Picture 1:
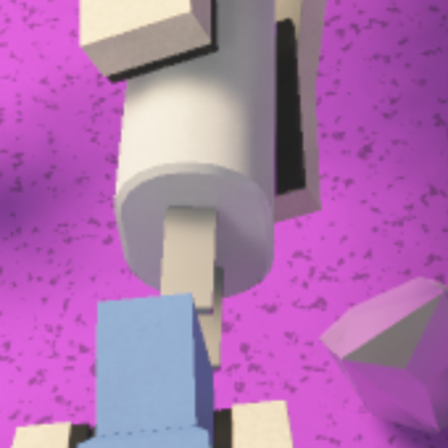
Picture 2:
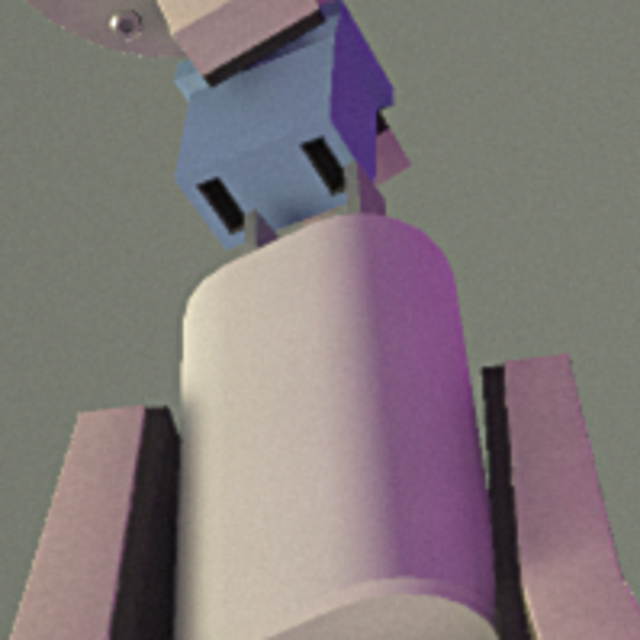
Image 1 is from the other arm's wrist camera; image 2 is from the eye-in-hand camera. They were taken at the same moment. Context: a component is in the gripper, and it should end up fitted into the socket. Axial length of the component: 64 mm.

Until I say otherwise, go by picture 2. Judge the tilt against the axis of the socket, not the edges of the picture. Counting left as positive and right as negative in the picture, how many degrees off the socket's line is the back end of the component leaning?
-4.7°
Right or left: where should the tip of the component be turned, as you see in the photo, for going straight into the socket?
right
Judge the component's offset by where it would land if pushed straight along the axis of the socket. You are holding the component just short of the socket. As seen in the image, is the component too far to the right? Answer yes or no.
Yes
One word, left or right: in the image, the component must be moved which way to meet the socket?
left
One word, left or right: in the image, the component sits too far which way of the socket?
right
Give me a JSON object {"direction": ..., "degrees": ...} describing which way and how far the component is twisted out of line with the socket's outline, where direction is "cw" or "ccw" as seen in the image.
{"direction": "ccw", "degrees": 3.3}
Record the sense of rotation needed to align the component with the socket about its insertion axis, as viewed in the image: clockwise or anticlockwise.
clockwise
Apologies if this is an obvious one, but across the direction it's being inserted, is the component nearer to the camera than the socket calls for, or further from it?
further
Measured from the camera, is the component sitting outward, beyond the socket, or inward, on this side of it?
Outward
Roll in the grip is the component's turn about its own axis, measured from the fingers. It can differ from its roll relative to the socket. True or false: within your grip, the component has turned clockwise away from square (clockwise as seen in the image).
False
